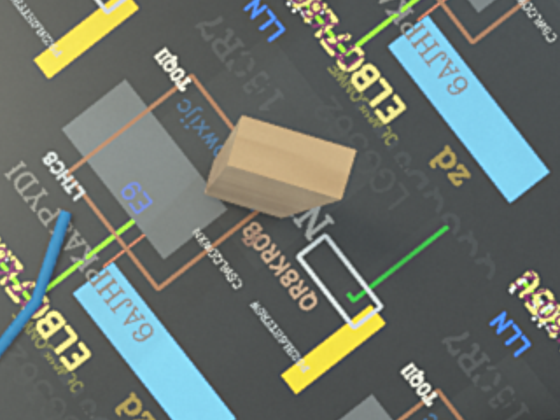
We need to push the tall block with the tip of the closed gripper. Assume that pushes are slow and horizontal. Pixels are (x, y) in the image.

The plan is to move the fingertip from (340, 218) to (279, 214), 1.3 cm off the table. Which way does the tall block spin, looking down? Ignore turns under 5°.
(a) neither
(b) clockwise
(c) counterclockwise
b
